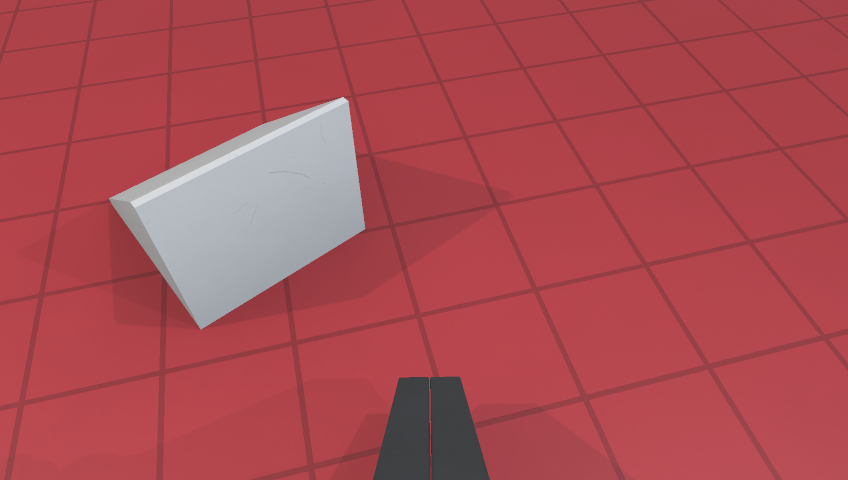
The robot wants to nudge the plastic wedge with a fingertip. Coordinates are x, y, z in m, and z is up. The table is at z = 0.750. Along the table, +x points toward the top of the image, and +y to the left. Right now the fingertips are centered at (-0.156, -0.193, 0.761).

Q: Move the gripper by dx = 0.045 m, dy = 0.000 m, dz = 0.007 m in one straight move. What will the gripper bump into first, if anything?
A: Nothing

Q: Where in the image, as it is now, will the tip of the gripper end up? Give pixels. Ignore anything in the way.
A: (428, 220)

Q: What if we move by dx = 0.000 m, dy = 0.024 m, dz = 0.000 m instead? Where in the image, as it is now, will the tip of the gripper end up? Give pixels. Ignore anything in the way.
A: (305, 417)

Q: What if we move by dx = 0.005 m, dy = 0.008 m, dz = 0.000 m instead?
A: (390, 394)

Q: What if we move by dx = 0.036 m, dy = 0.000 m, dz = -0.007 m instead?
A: (429, 287)

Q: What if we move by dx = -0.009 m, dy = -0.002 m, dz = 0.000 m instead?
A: (443, 462)
